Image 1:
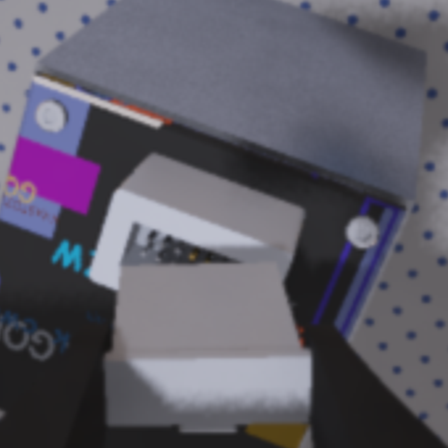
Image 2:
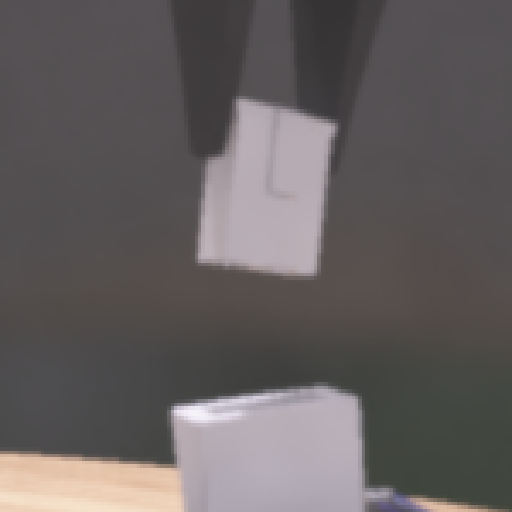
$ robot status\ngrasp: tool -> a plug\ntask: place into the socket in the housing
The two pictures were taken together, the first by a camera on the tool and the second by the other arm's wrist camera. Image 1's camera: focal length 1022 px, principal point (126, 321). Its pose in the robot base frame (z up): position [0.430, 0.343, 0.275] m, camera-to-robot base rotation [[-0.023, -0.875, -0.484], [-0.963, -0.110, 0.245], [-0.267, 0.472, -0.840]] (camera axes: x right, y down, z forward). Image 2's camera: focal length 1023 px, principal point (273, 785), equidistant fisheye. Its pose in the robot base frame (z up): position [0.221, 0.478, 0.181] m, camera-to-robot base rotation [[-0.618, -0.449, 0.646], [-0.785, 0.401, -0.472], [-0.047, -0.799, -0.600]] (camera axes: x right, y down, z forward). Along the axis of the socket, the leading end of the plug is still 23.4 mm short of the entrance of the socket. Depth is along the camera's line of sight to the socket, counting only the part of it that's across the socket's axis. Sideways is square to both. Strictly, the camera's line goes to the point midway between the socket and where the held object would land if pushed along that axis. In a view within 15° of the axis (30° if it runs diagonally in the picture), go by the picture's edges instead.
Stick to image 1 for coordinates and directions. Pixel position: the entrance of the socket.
(187, 267)

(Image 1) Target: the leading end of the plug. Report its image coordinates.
(197, 289)

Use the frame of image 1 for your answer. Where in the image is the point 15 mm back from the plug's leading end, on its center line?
(202, 337)

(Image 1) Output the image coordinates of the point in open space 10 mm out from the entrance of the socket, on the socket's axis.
(175, 289)

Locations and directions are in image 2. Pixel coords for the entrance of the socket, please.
(263, 403)

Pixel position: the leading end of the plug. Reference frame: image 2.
(258, 268)

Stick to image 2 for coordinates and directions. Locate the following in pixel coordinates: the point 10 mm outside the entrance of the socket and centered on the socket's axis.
(258, 347)

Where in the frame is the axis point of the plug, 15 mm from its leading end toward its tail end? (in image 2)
(266, 187)

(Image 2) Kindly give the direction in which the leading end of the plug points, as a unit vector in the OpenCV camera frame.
[-0.10, 0.91, 0.41]

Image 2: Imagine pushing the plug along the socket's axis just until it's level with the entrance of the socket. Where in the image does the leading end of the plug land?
(269, 395)

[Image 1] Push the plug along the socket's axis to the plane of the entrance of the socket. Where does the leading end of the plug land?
(224, 235)

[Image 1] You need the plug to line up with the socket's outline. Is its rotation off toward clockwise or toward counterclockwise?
It's off toward counterclockwise.

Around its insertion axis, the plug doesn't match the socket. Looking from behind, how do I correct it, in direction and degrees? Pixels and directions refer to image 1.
Clockwise by 19°

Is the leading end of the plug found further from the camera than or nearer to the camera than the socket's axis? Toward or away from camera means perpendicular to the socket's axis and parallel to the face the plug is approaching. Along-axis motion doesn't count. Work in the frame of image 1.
nearer

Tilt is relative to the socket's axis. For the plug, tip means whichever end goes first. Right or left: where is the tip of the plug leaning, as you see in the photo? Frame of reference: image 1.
left

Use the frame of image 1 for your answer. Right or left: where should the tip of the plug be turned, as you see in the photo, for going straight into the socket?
right

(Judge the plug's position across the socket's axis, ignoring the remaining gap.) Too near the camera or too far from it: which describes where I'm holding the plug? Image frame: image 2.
Too far from it.

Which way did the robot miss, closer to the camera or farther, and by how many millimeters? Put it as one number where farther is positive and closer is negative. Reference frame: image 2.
+8.0 mm

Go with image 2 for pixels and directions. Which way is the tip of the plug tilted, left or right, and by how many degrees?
Left, 10 degrees

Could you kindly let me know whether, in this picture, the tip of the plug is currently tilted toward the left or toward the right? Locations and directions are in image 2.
The tip is tilted toward the left.
